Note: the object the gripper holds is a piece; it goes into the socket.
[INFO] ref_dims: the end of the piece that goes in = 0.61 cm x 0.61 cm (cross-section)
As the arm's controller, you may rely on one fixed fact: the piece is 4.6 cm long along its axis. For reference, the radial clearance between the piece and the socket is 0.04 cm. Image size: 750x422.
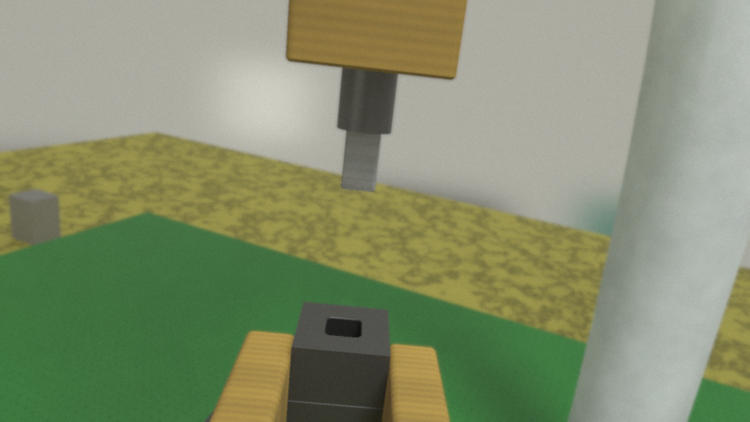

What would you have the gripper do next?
It's lined up and straight, so guide it straight in.
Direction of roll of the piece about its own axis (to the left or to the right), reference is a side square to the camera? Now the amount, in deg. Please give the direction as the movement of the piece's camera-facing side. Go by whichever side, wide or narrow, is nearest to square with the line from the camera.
0°
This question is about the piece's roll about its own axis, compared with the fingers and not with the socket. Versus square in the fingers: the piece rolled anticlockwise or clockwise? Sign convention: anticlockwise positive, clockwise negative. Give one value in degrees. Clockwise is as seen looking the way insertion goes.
0
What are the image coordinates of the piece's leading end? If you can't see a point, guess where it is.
[358, 186]
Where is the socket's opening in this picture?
[343, 326]
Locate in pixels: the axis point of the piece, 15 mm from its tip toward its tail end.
[366, 103]
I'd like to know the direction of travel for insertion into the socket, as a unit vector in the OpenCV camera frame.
[-0.11, 0.95, 0.30]
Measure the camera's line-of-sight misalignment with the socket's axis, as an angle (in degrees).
61°
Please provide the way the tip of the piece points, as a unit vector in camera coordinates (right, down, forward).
[-0.11, 0.95, 0.30]
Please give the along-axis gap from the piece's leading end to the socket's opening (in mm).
29 mm
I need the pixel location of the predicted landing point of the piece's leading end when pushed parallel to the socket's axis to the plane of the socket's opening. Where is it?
[343, 326]
